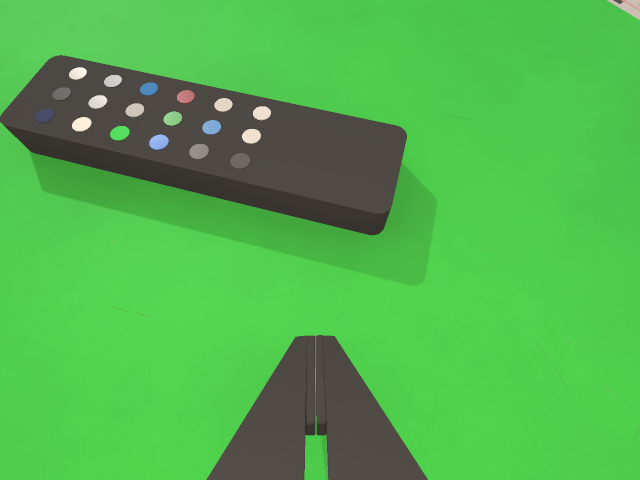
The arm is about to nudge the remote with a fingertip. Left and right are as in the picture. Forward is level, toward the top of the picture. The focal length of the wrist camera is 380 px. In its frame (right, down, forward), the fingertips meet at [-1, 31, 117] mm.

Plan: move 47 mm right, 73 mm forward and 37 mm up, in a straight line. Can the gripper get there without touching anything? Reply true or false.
true
